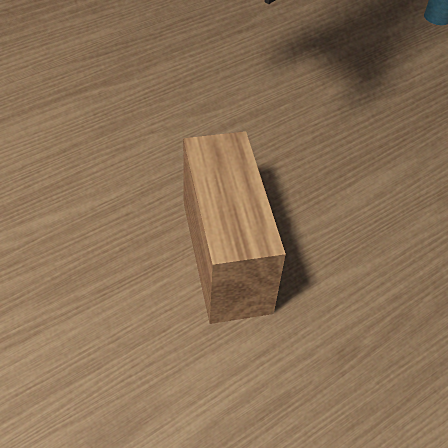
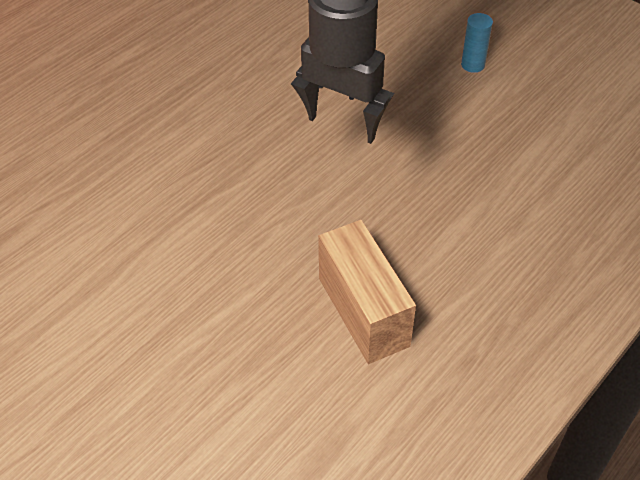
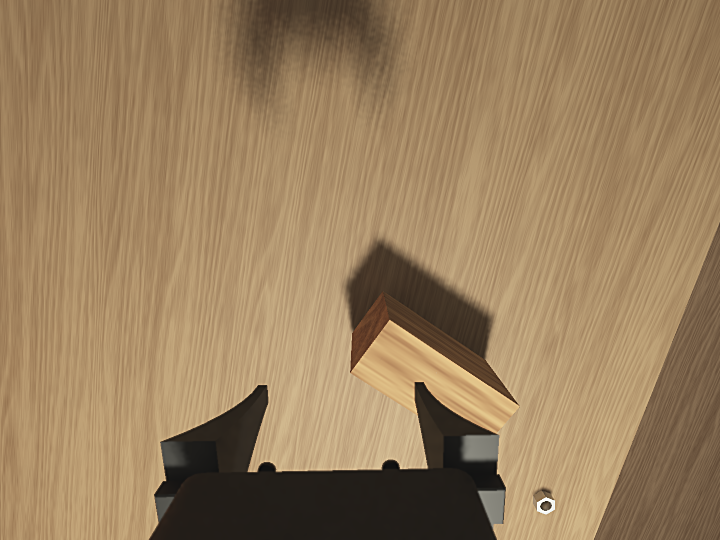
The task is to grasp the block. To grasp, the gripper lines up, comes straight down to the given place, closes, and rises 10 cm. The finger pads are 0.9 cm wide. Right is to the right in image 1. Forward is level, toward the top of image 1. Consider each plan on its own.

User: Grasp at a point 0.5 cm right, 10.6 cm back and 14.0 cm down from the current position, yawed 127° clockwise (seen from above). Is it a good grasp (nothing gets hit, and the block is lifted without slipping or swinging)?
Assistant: Yes.

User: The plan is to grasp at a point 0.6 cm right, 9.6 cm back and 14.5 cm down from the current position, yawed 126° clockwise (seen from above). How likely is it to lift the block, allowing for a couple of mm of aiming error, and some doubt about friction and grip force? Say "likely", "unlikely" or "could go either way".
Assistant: likely

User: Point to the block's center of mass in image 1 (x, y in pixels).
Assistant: [228, 225]

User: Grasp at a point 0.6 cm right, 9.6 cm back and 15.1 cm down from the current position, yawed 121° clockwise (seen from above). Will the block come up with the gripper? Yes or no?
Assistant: Yes

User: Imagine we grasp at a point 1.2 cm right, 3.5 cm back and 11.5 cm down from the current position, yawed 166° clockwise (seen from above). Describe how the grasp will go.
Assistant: The fingers miss it, and close on air.

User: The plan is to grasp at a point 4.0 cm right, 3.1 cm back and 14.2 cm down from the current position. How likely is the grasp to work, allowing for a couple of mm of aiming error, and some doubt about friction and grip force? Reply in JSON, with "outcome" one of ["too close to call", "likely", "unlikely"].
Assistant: {"outcome": "unlikely"}

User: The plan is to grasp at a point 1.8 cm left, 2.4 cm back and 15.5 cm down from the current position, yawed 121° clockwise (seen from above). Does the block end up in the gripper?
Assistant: No

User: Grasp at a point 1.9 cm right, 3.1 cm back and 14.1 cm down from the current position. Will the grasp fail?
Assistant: Yes

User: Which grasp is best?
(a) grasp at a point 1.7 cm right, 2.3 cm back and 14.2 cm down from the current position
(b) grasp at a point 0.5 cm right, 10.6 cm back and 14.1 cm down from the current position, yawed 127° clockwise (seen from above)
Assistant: (b)

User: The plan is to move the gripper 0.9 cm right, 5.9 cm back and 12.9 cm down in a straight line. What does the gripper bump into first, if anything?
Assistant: The block

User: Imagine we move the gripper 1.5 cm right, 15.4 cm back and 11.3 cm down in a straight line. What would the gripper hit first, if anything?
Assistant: Nothing

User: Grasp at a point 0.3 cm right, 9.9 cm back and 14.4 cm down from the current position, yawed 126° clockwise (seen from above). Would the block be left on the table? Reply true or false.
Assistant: false

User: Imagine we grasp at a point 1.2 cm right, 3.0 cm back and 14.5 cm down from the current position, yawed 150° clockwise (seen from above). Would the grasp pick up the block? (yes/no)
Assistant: no

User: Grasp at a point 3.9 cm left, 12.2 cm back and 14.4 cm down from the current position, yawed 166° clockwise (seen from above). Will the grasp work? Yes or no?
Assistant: No
